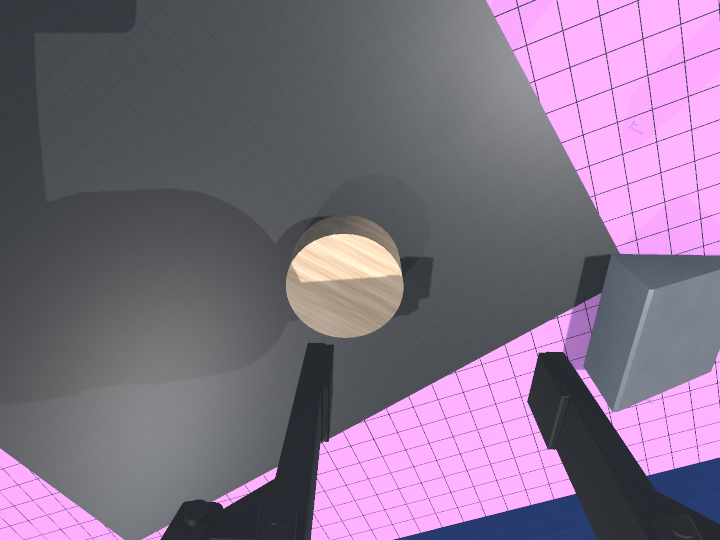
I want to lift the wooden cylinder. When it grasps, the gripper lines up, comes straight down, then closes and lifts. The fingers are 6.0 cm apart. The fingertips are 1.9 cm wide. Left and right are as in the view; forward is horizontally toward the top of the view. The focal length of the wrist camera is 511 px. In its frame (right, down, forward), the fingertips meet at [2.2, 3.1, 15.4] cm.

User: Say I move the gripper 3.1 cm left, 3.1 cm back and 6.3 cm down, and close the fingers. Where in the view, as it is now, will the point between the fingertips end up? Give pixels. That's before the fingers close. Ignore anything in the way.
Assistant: [339, 339]

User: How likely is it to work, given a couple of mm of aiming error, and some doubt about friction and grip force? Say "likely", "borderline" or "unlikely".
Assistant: unlikely

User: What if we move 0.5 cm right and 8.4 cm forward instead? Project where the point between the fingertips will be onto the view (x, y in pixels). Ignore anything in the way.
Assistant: [480, 77]

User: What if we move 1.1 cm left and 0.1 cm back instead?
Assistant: [397, 375]

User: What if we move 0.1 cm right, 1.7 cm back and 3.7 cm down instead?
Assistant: [421, 350]
